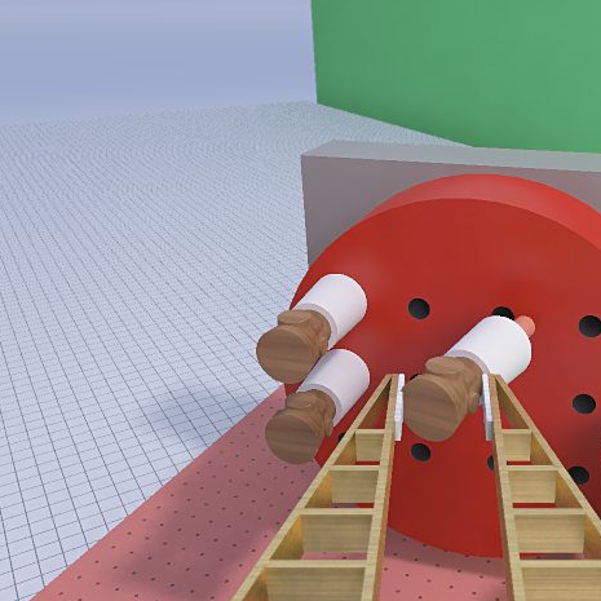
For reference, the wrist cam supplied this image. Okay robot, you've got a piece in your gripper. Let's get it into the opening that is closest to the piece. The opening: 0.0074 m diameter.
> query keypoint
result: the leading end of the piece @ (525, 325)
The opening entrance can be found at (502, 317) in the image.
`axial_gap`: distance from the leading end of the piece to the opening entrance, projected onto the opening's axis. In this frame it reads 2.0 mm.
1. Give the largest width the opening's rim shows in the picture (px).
23
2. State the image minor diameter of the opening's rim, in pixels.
21
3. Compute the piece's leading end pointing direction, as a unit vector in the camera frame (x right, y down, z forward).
[0.49, -0.33, 0.81]
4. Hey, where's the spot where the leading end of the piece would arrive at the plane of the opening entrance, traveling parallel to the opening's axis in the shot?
(526, 323)
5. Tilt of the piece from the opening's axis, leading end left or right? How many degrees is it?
14.6° right
